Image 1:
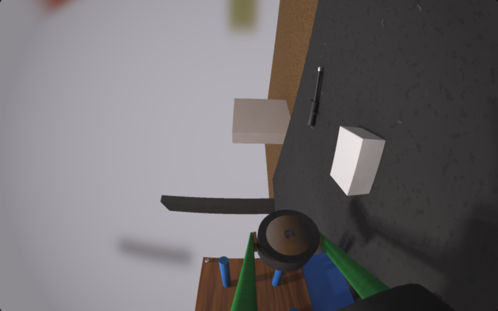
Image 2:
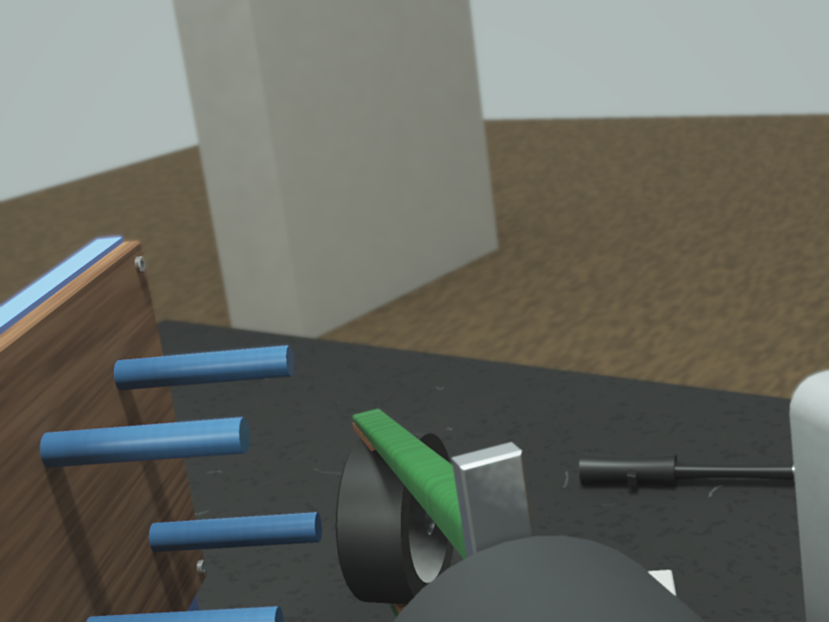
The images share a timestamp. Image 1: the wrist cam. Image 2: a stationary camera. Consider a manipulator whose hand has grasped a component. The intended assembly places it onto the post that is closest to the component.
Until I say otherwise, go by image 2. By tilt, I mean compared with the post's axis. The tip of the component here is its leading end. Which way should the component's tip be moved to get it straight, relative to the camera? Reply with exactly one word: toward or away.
toward
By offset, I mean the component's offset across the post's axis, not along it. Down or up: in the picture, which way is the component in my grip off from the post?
up
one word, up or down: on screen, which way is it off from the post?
up
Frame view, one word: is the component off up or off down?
up
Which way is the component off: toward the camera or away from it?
Away from the camera, 4 mm.
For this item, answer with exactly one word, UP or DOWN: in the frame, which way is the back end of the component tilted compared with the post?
DOWN
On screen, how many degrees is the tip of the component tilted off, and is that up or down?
5.0°, up
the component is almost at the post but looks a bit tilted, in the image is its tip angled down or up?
its tip is angled up.
